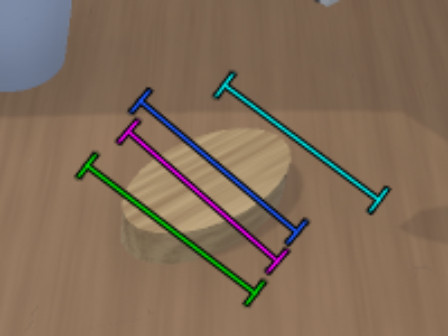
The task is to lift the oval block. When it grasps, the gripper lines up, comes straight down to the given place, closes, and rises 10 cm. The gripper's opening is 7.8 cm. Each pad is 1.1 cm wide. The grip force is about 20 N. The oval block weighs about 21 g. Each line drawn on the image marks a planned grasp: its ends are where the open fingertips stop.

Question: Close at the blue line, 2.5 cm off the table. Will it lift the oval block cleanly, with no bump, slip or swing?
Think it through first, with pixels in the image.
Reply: Open fingertips: (140, 101) and (296, 232)
Way in: clear.
Between the pads: nothing. They close 0.8 cm short of it.
Answer: No.
